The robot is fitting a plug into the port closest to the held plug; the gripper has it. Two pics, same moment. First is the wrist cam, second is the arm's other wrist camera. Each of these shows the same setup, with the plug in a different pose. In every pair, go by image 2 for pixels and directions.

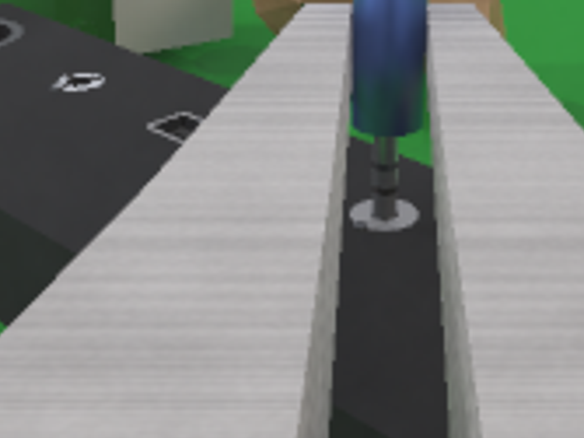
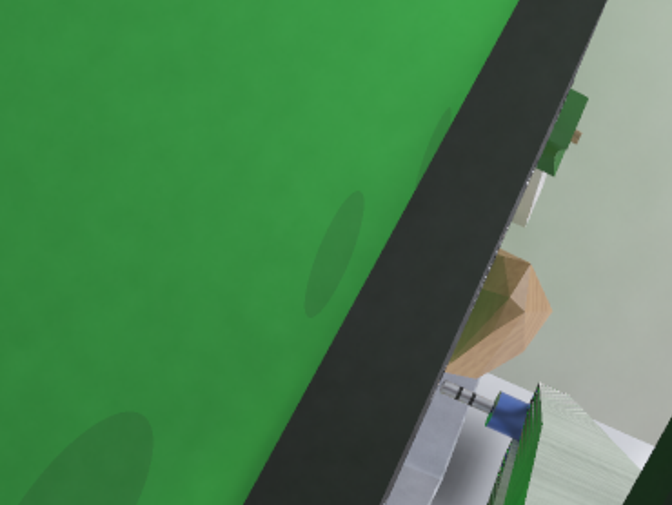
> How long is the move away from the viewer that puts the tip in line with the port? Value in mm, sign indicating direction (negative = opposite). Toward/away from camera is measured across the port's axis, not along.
2.7

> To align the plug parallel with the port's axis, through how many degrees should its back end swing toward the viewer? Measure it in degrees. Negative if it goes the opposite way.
2

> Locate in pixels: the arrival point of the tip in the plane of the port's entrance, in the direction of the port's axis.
(437, 384)

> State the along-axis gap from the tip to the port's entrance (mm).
0.9 mm

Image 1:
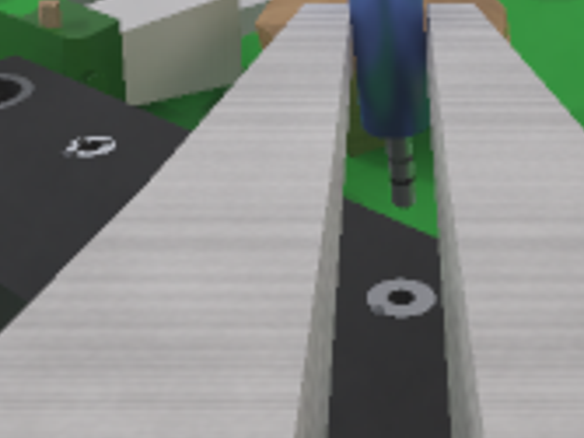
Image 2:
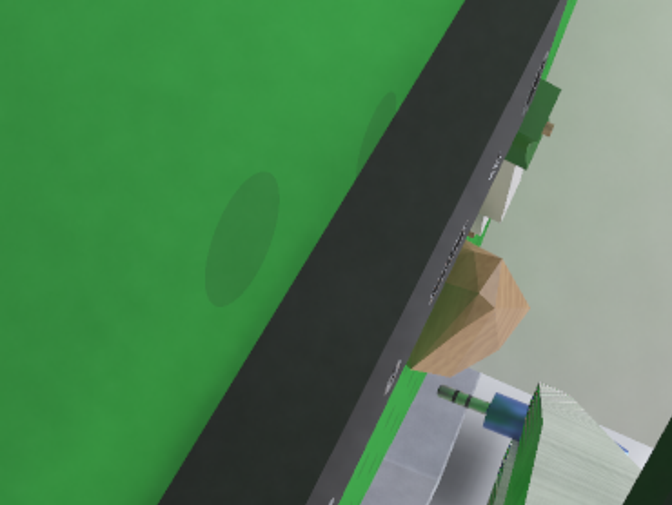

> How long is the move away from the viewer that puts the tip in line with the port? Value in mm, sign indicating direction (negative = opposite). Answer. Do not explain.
-6.5

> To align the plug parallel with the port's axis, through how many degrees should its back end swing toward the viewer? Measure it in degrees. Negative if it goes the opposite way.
-9

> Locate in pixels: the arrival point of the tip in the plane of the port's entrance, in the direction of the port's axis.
(397, 372)

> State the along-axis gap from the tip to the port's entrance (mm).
11.2 mm

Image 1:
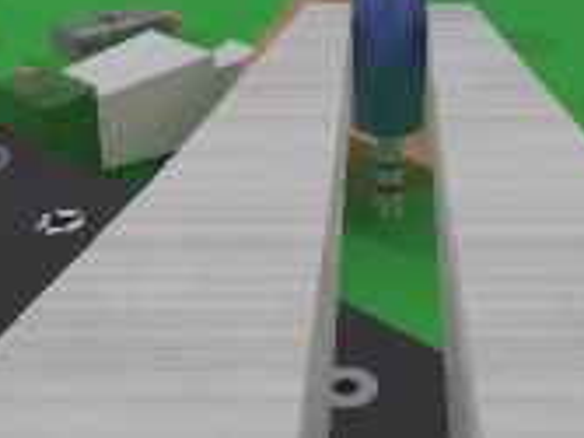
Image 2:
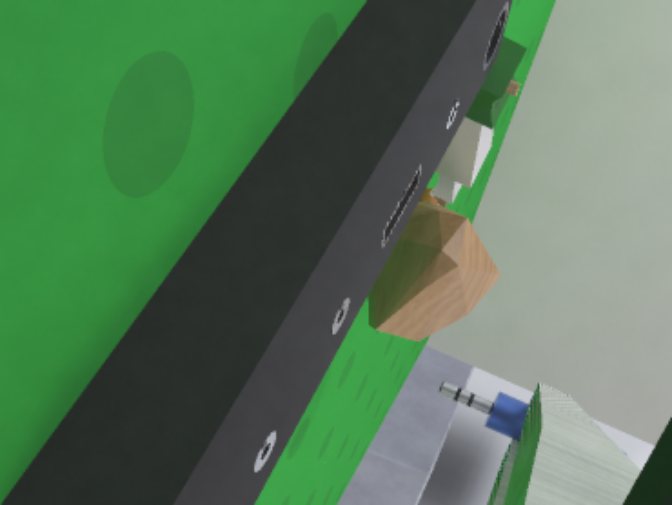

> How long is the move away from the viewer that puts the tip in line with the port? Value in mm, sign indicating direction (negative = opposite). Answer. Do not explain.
-1.9

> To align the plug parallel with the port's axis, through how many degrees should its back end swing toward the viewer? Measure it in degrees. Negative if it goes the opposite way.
0

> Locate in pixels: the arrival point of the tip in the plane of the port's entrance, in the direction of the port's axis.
(332, 339)

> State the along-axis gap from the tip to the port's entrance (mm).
28.2 mm

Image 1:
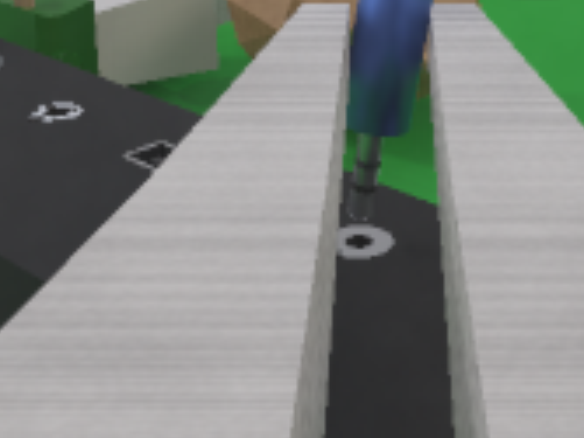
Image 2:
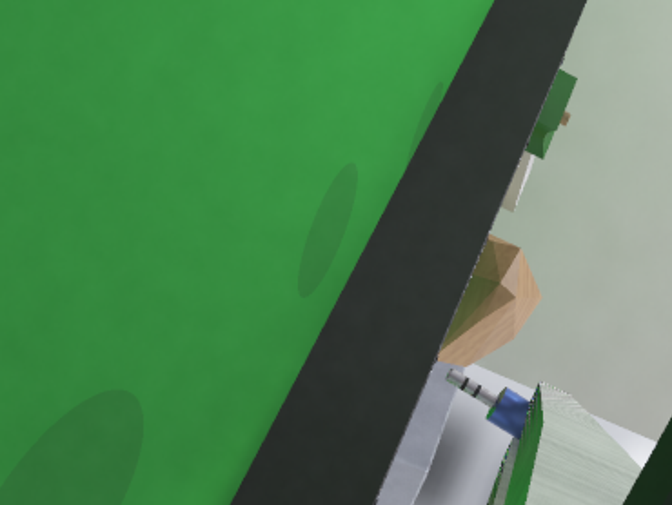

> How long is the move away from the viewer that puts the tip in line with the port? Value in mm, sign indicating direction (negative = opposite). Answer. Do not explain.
0.0

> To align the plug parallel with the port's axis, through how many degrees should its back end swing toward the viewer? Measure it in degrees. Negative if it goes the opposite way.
3

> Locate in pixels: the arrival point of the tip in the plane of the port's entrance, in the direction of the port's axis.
(432, 367)

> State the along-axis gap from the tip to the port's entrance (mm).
4.0 mm
